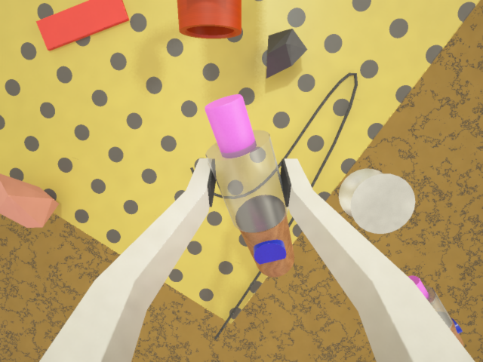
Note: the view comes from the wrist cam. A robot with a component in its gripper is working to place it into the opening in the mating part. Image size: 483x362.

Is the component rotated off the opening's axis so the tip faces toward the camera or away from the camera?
Toward
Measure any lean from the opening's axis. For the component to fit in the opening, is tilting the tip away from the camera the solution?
Yes
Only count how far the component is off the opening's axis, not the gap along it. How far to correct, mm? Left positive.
4.5 mm
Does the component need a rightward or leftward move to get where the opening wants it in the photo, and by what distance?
Leftward, 4.5 mm
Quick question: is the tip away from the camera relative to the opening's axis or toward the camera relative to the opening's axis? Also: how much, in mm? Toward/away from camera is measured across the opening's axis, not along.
Away, 4.9 mm
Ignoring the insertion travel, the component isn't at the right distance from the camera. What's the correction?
Bring it closer to the camera.
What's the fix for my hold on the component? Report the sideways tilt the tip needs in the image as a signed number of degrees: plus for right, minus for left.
18°
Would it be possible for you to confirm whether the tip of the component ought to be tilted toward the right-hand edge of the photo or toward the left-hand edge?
It ought to be tilted toward the right-hand edge.
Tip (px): [222, 101]
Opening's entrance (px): [210, 32]
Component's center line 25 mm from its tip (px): [238, 148]
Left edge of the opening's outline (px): [186, 32]
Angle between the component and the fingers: 85°
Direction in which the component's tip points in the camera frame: [-0.29, -0.84, -0.46]
